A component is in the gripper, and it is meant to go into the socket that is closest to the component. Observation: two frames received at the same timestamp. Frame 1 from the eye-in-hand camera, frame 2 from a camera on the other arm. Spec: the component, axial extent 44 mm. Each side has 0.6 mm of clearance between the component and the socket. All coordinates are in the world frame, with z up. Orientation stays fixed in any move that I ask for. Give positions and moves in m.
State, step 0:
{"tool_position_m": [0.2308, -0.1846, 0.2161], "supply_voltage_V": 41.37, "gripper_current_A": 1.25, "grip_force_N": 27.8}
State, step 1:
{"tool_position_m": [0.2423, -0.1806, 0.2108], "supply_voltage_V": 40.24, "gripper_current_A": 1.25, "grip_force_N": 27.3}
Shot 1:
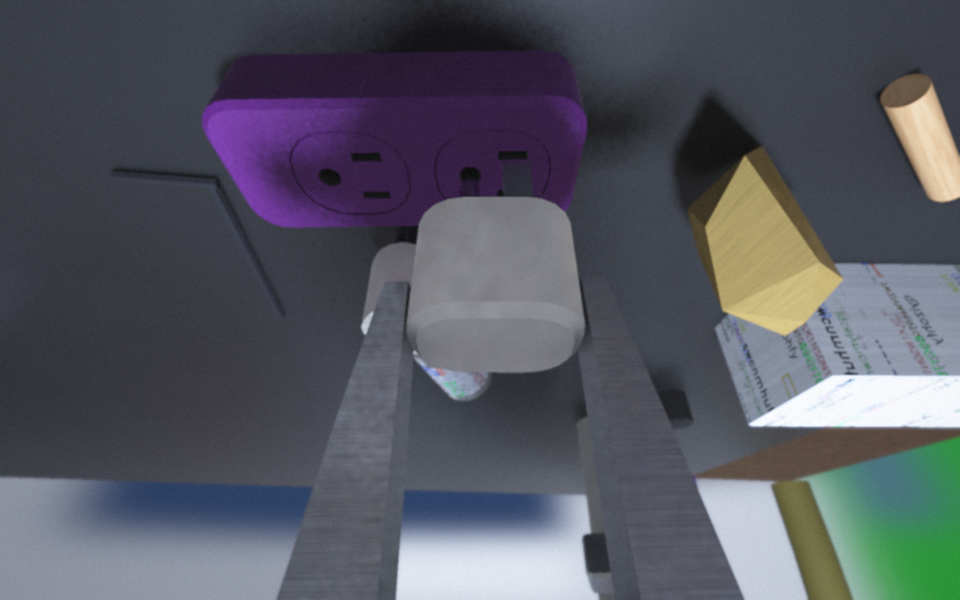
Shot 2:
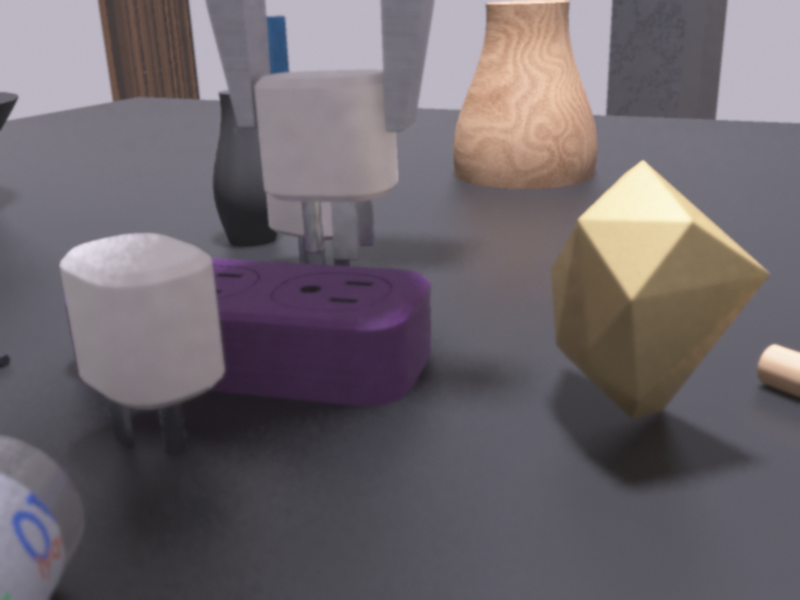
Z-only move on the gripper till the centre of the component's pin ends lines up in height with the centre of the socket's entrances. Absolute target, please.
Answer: [0.2423, -0.1806, 0.2018]

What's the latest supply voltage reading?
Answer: 40.24 V

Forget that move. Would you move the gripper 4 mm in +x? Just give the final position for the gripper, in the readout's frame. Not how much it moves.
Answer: [0.2463, -0.1806, 0.2108]
